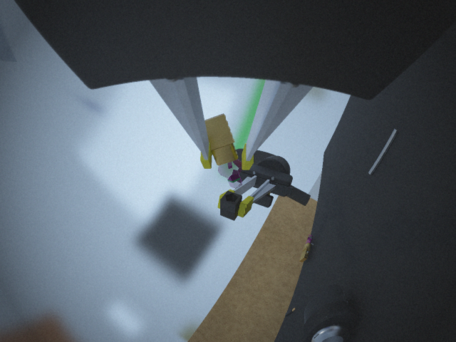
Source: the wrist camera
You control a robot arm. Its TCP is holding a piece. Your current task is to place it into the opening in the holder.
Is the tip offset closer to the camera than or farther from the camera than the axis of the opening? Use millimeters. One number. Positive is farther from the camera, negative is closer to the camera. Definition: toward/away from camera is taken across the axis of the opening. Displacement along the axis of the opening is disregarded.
+2.0

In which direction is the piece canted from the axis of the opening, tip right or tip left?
right

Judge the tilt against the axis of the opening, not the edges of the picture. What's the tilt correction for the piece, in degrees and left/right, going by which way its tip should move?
21° left
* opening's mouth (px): (231, 197)
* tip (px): (236, 184)
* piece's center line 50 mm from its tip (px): (218, 138)
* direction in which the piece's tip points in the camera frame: [0.32, 0.83, 0.46]
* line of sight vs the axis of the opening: 49 deg
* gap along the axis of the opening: 15.5 mm
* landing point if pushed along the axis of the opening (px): (235, 196)
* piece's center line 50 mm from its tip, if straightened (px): (240, 137)
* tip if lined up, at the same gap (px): (232, 185)
